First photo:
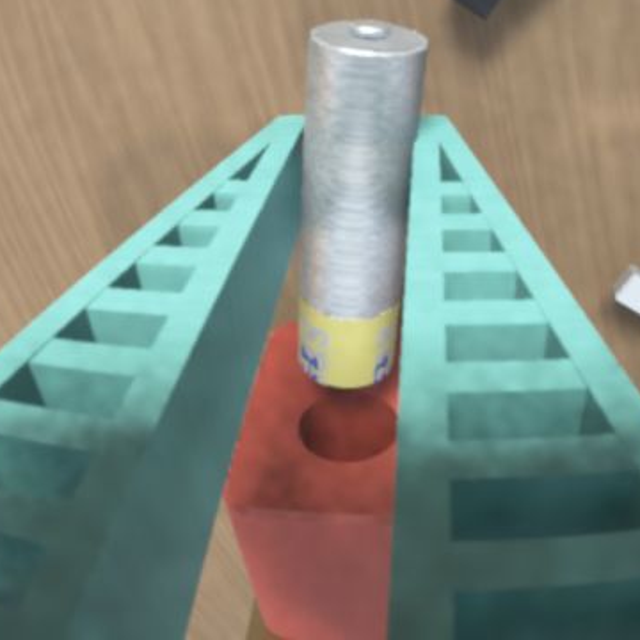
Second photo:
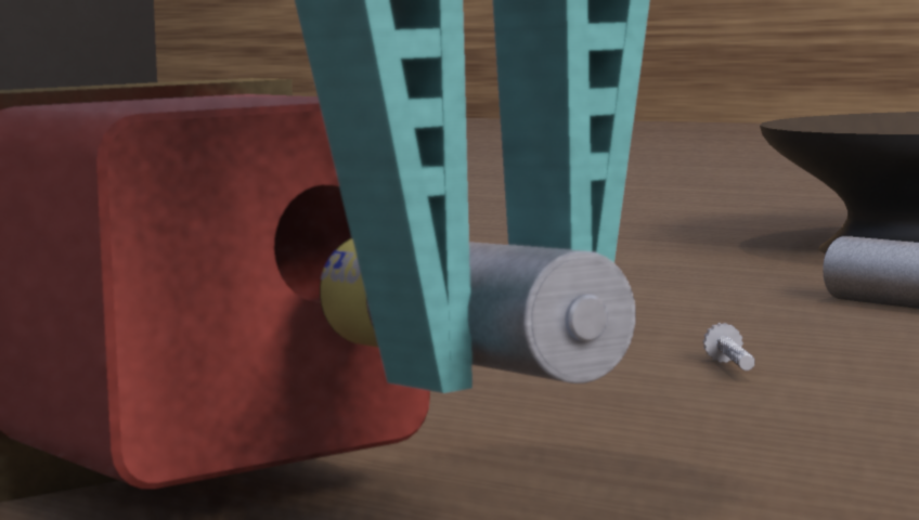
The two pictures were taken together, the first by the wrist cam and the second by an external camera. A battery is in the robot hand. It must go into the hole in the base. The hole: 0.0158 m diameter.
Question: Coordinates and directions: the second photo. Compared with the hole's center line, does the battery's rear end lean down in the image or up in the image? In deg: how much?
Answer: 1 degree up
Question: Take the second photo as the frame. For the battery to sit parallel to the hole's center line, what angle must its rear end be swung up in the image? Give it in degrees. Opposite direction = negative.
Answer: -1
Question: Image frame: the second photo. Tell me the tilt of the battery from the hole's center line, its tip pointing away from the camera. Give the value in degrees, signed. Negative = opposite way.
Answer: 7
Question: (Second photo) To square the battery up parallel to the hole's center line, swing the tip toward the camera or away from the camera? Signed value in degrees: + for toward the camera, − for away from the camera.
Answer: 7
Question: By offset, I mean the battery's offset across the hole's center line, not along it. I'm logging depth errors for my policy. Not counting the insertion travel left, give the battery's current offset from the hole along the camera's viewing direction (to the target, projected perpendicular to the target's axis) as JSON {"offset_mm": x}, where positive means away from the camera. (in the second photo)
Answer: {"offset_mm": 1.6}
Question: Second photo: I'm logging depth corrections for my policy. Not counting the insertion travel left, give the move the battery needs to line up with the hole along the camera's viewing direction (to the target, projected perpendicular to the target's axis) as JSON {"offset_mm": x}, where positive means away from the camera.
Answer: {"offset_mm": -1.6}
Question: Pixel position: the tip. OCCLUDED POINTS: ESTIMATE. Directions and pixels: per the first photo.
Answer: (345, 358)
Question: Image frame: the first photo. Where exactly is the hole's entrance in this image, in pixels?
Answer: (348, 425)
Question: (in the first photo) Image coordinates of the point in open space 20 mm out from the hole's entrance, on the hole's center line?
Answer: (339, 322)
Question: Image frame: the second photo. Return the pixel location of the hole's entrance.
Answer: (324, 243)
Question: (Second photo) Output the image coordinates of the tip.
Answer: (367, 289)
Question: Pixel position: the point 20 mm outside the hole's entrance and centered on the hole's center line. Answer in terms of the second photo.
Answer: (411, 256)
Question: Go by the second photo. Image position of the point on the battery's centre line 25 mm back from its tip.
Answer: (465, 302)
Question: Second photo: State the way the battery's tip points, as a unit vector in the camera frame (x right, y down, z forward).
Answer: [-0.50, -0.05, 0.86]
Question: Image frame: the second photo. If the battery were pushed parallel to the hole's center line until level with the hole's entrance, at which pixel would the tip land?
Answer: (328, 282)
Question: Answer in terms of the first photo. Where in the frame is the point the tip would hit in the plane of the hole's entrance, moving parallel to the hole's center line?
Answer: (349, 403)
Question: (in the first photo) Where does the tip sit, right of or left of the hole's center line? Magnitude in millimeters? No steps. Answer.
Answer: 0.5 mm right
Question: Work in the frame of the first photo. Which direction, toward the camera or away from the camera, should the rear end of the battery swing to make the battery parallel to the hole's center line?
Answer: away
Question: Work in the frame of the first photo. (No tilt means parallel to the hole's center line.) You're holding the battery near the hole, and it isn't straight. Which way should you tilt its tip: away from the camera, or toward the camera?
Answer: toward
